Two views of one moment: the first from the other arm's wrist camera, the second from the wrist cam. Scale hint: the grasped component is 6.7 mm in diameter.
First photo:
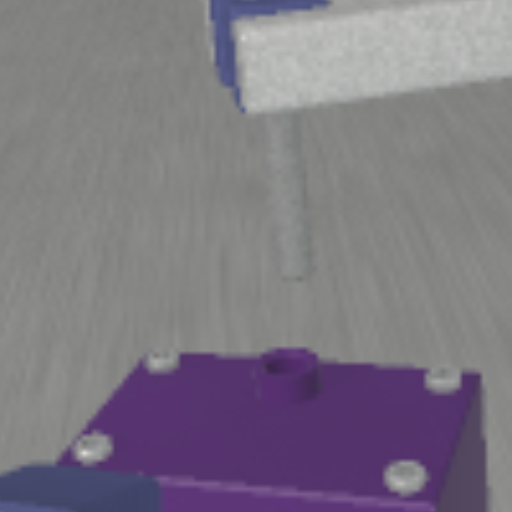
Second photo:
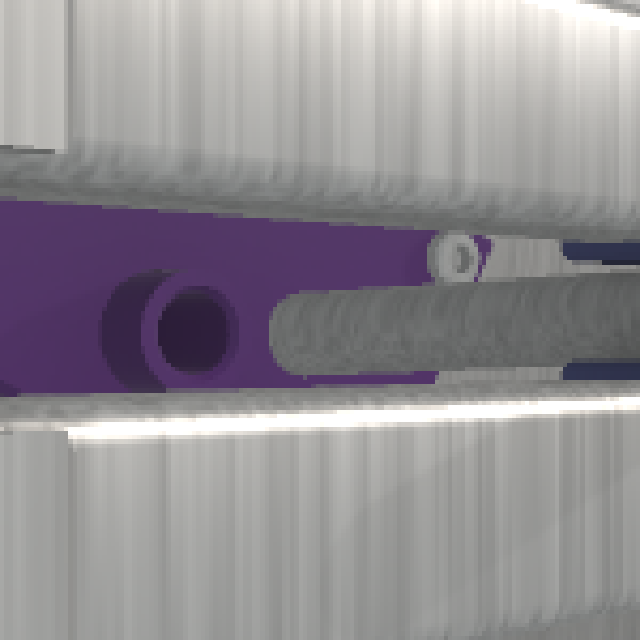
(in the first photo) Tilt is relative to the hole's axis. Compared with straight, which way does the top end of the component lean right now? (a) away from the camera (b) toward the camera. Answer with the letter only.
b
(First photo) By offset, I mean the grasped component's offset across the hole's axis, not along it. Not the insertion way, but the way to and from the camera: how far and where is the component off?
0.8 mm too far from the camera
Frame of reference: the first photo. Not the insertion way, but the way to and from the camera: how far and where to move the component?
0.8 mm closer to the camera
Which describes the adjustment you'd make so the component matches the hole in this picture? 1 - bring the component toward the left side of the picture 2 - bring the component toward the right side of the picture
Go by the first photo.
1
